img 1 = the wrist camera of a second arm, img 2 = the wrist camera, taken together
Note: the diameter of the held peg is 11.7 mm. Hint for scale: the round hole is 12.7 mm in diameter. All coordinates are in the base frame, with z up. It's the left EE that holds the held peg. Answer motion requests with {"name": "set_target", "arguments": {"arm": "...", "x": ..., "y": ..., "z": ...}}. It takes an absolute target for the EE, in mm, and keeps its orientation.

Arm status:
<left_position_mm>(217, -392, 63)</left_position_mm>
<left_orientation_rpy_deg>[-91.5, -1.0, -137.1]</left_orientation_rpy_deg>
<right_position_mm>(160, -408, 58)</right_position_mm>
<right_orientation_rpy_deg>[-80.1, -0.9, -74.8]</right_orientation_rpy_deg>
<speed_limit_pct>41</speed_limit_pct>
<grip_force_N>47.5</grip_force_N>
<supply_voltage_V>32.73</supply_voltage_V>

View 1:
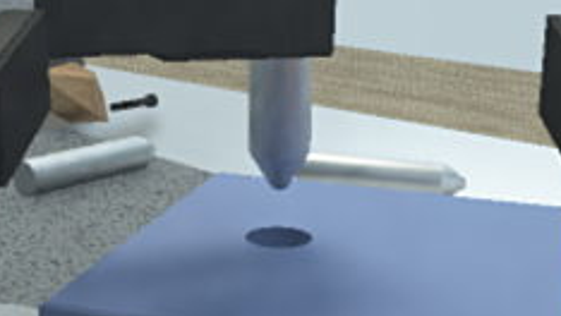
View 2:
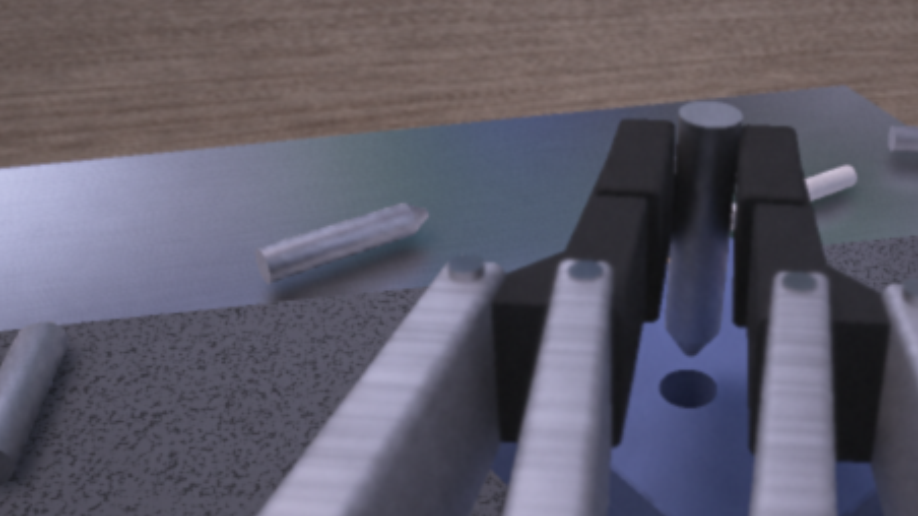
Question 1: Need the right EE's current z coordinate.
58
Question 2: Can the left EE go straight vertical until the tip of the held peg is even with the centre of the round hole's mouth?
{"name": "set_target", "arguments": {"arm": "left", "x": 217, "y": -392, "z": 53}}
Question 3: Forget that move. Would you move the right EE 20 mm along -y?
{"name": "set_target", "arguments": {"arm": "right", "x": 160, "y": -428, "z": 58}}
